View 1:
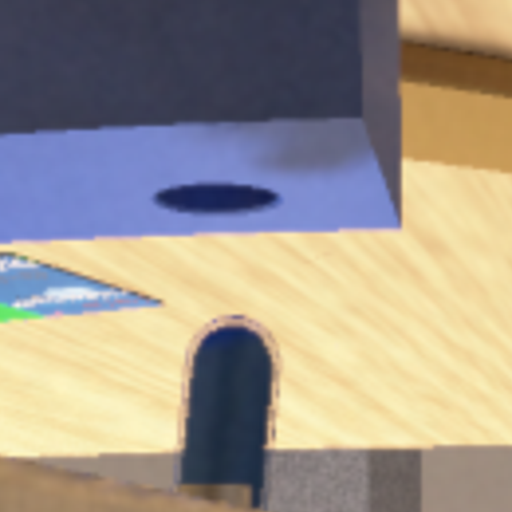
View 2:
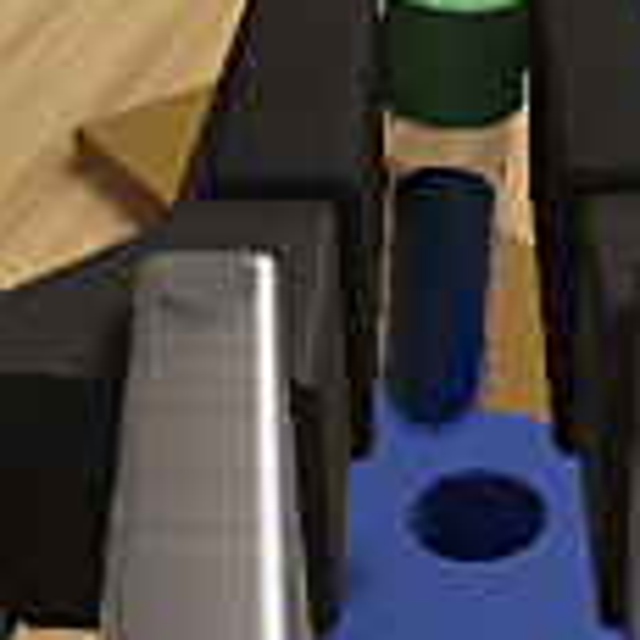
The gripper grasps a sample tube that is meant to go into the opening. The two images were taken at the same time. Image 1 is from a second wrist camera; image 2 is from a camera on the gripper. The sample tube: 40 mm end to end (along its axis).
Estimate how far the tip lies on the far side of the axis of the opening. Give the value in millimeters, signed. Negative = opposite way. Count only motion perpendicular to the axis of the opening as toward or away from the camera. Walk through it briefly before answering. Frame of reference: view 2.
View 2: tip at (429, 424), opening at (475, 514)
View 1: tip at (237, 316), opening at (217, 199)
Let g be the gap along the axis, d the offset away from view 2's camera, and s the offset to the right in view 2
s ≈ -3.4 mm
In view 2 it looks 7.3 mm out along the axis: 0.74 g + 0.67 d + 0.01 s = 7.3
In view 1 it looks 10.4 mm out along the axis: 0.97 g + 0.21 d + 0.13 s = 10.4
Solving: g = 11.6 mm, d = -1.8 mm
So: -1.8
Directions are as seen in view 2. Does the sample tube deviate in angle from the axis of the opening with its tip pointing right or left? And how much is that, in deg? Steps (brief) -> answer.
Tip at (429, 424)
30 mm back along its center line: (450, 105)
If it were straight, that would be at (418, 95)
The difference has a component of 31.5 px right
At about 14.28 px/mm, that's 31.5 / 14.28 = 2.2 mm
Its rear end leans asin(2.2 / 30) = 4° that way, so its tip points left
So: 4 degrees left
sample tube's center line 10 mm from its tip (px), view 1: (226, 427)
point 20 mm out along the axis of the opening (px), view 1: (215, 414)
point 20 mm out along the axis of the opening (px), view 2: (471, 325)
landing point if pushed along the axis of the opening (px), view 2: (433, 530)
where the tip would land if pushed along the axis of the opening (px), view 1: (238, 190)
